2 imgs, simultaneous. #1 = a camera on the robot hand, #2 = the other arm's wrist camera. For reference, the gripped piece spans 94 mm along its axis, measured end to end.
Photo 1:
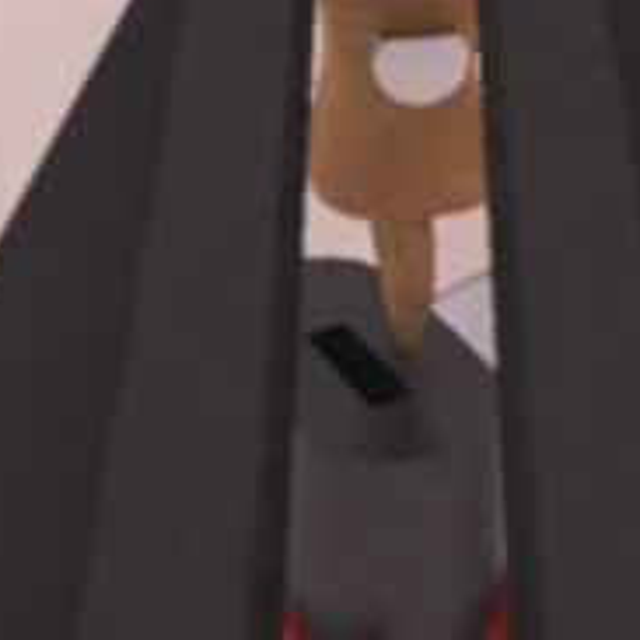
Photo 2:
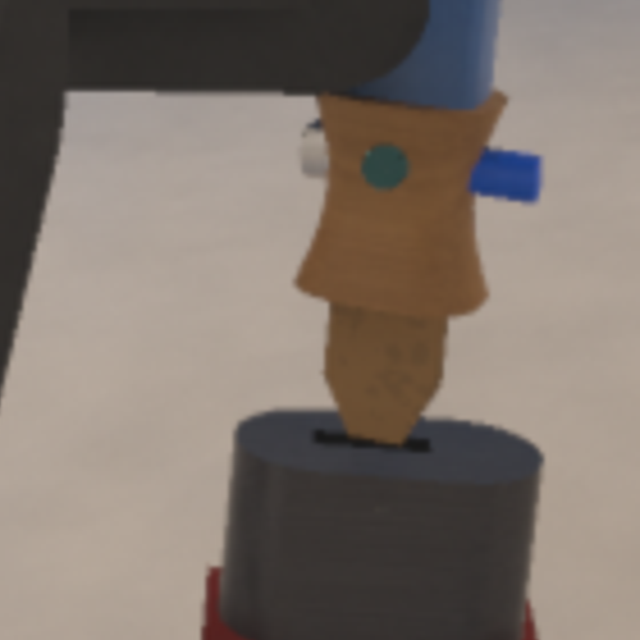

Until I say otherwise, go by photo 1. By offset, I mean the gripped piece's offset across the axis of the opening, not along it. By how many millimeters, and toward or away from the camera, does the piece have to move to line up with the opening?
1.9 mm toward the camera.
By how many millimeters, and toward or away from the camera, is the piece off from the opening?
1.9 mm away from the camera.
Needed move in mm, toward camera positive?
1.9 mm
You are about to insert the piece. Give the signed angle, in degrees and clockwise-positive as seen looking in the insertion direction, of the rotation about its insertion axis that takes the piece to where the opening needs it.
-18°
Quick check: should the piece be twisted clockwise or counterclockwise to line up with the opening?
counterclockwise
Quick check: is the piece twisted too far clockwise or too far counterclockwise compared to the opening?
clockwise
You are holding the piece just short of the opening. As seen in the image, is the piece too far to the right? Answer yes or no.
Yes
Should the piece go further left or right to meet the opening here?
left
